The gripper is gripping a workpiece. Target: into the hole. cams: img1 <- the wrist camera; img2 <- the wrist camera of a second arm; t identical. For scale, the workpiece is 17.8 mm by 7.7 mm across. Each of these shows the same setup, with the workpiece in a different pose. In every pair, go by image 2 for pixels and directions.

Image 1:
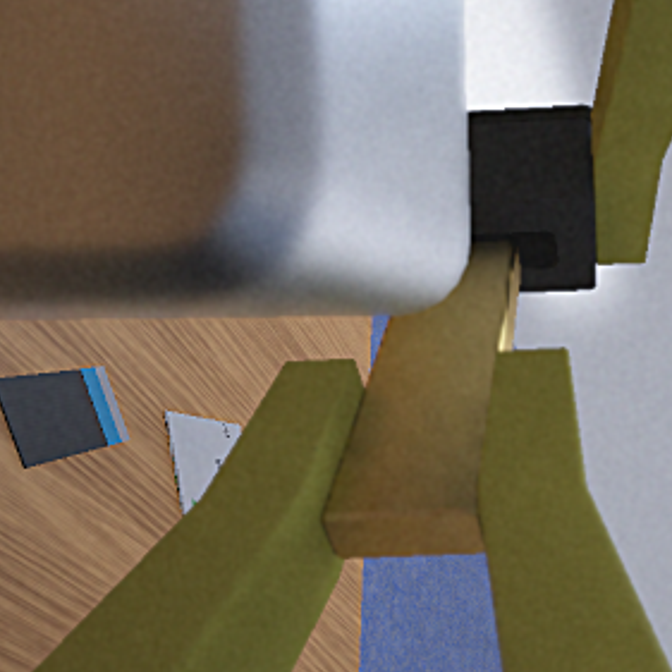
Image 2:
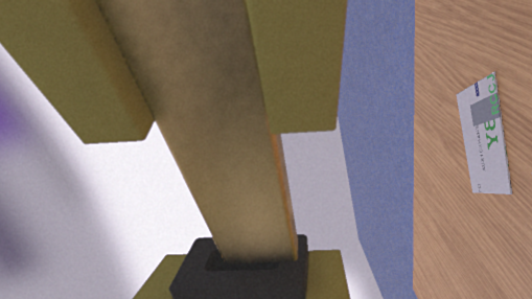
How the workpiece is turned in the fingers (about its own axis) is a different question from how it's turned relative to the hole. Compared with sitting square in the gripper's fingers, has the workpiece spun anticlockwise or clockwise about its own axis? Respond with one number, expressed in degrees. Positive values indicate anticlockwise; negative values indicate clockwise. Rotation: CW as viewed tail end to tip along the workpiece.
0

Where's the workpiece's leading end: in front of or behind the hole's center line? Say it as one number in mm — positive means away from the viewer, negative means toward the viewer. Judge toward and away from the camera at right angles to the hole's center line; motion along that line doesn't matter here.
-3
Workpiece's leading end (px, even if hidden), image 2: (262, 251)
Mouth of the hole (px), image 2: (243, 259)

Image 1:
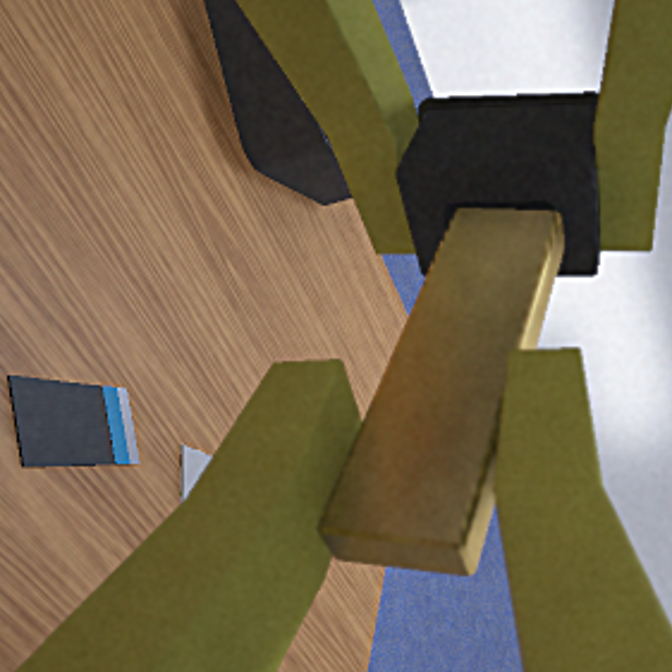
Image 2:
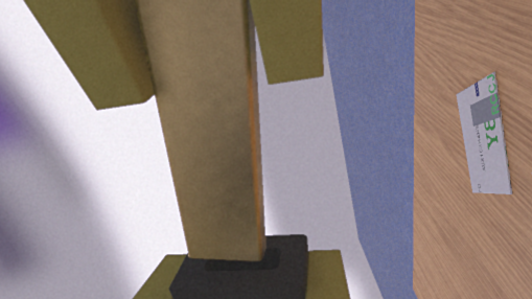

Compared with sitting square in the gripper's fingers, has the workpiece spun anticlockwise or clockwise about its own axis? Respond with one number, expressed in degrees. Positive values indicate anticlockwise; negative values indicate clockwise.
1

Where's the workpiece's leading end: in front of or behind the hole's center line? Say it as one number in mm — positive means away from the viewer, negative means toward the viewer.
-1
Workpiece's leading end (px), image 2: (228, 252)
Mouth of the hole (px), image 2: (243, 259)

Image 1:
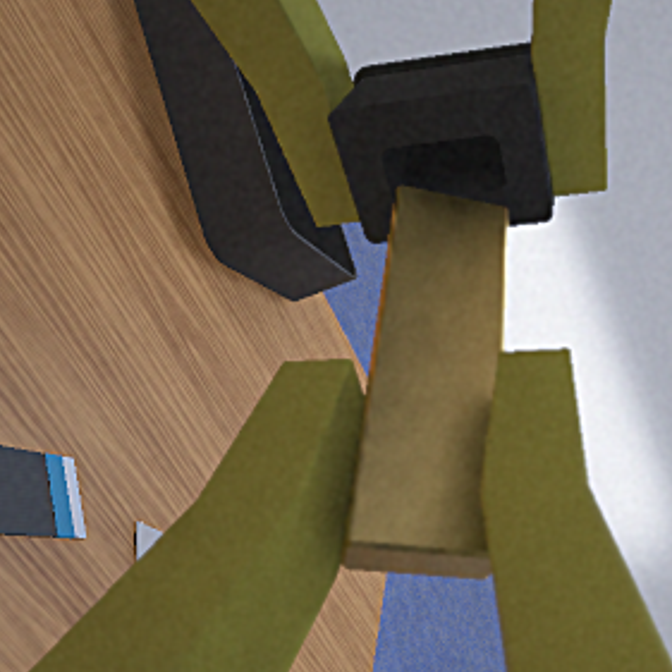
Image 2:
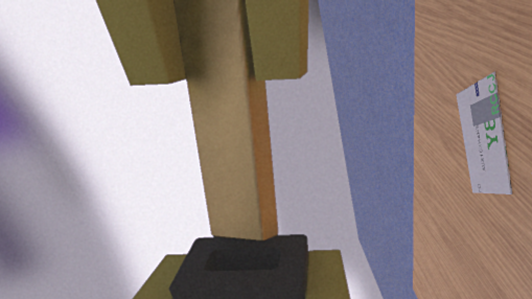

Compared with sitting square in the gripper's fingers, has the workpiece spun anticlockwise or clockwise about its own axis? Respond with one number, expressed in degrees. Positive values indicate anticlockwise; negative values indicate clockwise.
-21

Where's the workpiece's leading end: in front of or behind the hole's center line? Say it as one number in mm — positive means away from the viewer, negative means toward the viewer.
6
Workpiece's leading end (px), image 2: (244, 235)
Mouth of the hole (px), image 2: (243, 259)

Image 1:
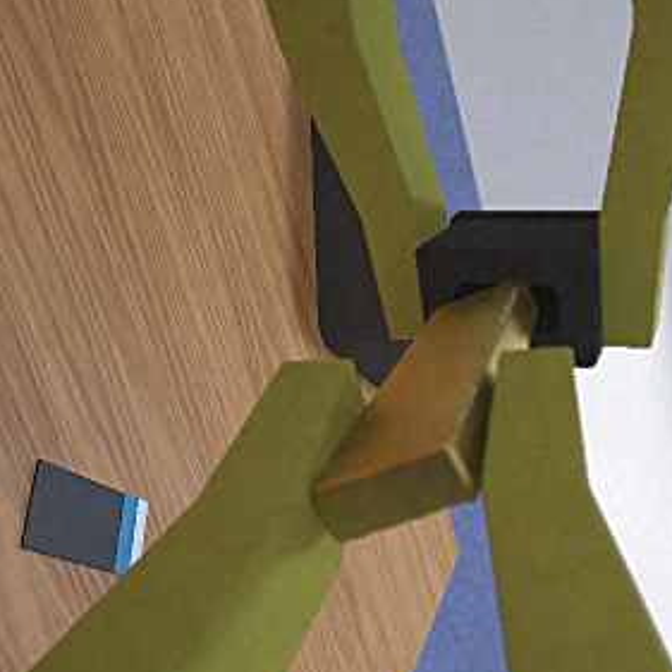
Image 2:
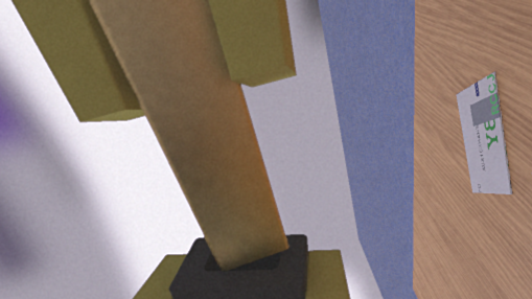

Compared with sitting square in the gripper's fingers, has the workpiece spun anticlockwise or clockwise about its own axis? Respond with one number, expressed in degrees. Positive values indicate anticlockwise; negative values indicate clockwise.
19

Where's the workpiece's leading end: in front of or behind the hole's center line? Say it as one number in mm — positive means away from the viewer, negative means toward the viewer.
-1
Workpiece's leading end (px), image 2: (253, 253)
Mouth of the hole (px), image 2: (243, 259)

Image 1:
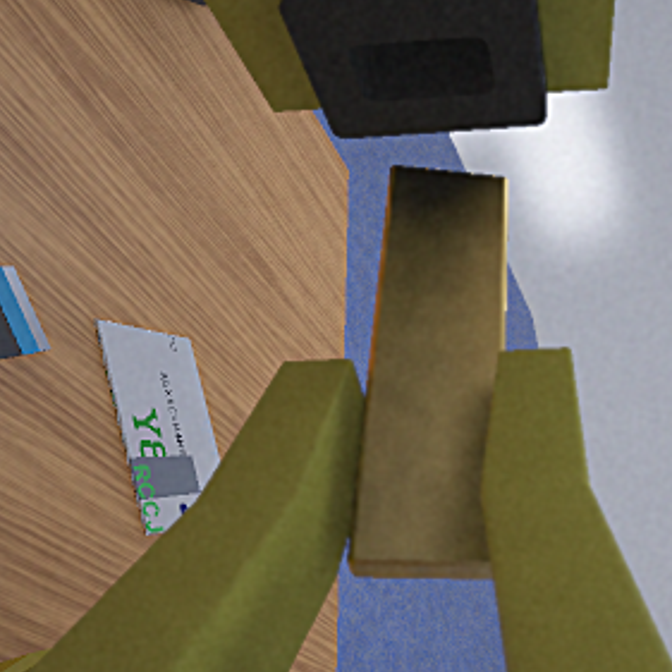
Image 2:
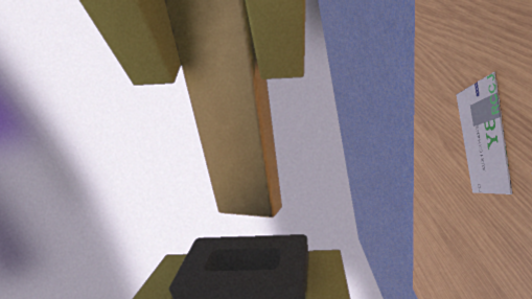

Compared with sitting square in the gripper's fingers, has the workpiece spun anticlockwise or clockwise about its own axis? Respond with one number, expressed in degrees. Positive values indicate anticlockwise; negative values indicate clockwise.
-14

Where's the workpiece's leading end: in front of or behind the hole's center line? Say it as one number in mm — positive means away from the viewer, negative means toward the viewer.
16
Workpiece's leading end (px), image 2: (250, 210)
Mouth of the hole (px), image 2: (243, 259)

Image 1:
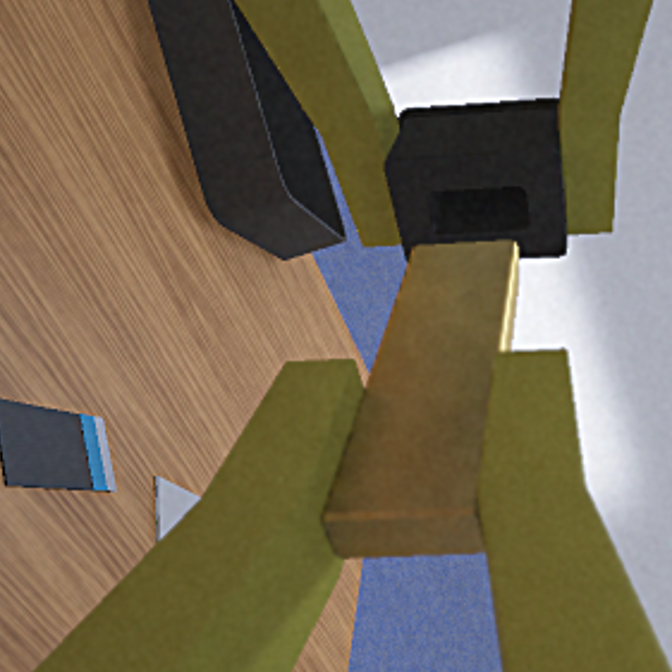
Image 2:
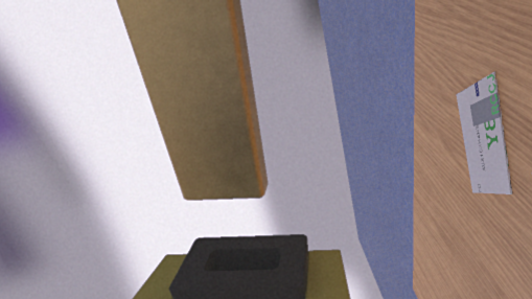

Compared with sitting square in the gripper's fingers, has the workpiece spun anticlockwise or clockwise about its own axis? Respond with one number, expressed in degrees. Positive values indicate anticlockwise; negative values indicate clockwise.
0

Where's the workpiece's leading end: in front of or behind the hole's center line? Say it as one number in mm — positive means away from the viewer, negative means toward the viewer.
0
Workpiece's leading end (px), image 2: (227, 192)
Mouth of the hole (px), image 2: (243, 259)
